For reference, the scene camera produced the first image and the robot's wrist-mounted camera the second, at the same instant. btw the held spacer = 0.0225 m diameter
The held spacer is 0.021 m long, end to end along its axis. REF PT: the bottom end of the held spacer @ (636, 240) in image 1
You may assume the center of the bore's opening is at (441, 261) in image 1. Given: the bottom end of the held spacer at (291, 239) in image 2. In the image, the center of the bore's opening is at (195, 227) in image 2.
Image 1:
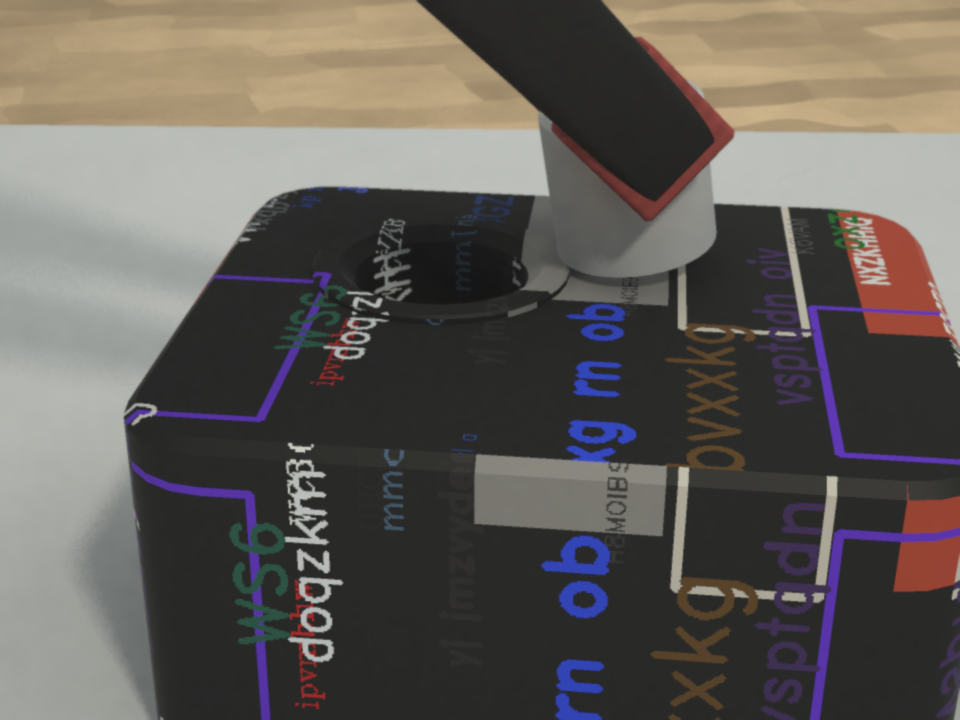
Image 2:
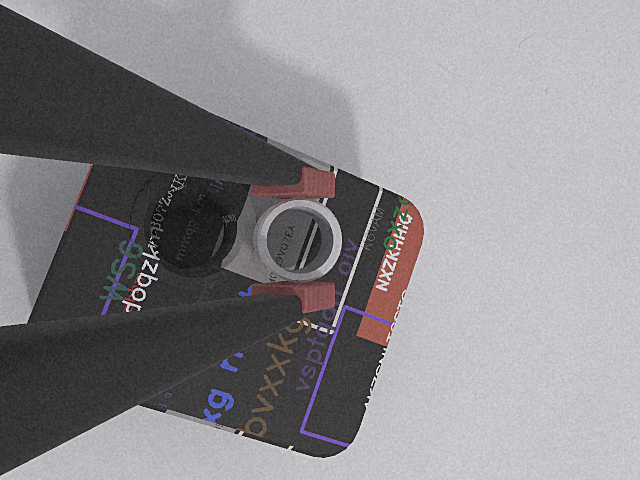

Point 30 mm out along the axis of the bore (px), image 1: (439, 51)
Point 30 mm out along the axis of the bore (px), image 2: (214, 224)
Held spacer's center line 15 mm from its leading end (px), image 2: (297, 239)
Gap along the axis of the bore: 2.1 mm
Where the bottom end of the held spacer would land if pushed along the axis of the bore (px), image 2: (289, 239)
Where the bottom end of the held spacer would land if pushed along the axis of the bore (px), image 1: (635, 253)

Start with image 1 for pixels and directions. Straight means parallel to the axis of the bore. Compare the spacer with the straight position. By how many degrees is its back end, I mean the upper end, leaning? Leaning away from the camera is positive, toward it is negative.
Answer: -3°

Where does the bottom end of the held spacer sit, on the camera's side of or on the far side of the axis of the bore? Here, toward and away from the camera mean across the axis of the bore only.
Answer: Far side

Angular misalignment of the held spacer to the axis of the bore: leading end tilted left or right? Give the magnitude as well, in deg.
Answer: 9° right

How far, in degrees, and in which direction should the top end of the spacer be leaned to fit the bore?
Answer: 9° to the right

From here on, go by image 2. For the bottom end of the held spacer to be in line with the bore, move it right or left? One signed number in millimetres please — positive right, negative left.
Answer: -27.6

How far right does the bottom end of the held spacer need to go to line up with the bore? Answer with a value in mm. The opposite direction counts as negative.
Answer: -27.6
